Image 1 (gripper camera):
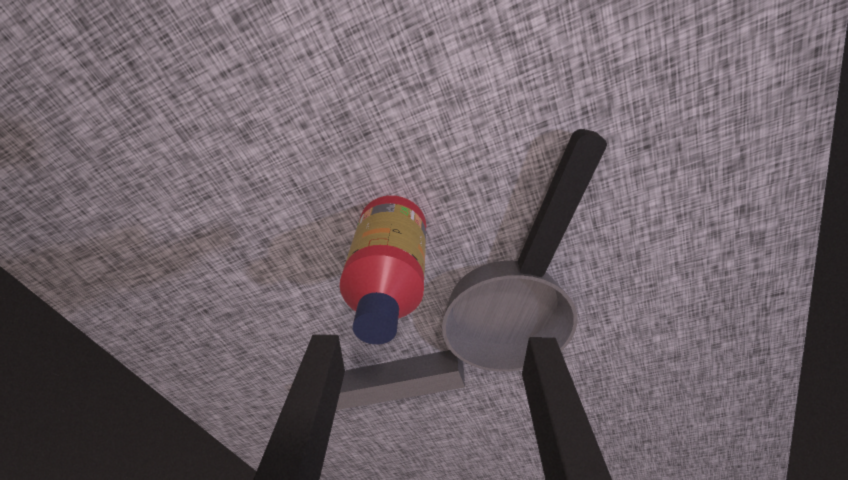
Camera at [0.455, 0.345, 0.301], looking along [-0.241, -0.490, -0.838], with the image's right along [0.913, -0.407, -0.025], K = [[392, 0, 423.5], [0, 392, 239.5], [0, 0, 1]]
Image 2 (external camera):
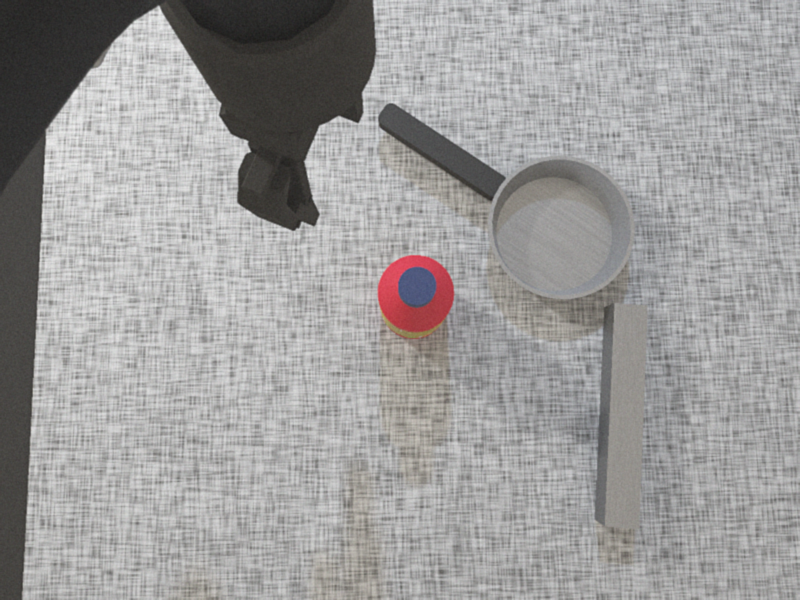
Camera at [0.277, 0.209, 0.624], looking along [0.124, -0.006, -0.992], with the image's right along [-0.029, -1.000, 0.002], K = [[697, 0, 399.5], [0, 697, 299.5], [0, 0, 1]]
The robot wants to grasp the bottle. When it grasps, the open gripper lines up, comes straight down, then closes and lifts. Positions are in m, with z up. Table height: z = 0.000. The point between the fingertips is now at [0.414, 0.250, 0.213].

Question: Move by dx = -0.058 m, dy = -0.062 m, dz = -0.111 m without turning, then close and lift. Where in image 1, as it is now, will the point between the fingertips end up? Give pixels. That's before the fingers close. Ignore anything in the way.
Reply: [391, 305]

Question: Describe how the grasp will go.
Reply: It's held firmly, and lifts cleanly.

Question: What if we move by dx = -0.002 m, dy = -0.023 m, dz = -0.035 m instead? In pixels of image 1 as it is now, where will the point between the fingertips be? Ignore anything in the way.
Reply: [450, 326]

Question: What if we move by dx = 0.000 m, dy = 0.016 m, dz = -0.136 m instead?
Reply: [423, 160]
